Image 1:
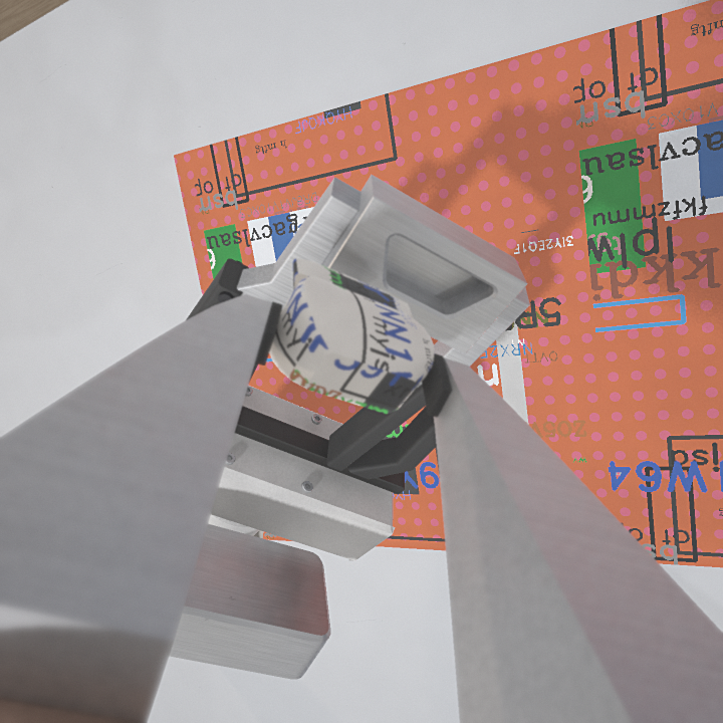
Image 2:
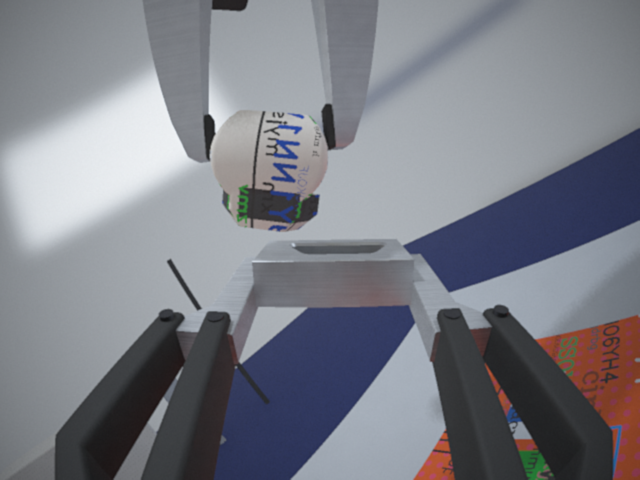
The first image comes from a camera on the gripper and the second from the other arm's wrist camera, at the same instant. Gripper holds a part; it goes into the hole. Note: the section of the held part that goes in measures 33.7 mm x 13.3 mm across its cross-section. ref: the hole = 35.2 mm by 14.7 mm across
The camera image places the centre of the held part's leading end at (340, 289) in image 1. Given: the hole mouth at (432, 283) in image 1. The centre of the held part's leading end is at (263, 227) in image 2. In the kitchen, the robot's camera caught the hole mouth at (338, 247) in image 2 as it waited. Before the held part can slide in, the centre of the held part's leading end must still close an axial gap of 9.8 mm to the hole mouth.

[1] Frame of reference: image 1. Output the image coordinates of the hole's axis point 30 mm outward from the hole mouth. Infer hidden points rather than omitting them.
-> (447, 347)
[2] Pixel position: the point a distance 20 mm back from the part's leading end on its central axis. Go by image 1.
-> (350, 336)
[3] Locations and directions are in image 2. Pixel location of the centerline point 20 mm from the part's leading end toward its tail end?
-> (270, 166)
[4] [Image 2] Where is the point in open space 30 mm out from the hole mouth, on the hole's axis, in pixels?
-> (337, 163)
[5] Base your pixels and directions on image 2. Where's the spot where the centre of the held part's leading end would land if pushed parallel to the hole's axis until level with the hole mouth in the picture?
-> (265, 255)
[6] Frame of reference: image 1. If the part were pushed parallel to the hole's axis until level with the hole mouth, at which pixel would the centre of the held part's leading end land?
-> (340, 270)
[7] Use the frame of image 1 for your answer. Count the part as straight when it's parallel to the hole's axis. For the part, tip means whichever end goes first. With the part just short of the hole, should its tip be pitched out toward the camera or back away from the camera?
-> Back away from the camera
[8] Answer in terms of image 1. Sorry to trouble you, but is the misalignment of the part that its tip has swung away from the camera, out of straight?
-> No
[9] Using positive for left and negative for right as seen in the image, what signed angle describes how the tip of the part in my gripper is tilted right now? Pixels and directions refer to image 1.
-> 7°
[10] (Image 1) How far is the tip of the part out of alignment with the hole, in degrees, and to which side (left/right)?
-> 7 degrees, left
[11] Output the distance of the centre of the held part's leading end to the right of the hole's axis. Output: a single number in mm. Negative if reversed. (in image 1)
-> -25
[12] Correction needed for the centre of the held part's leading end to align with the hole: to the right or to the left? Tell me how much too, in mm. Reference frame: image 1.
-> 25 mm right
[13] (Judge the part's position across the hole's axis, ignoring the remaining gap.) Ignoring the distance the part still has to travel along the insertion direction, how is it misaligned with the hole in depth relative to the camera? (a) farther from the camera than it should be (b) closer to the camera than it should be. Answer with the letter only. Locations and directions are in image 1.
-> b
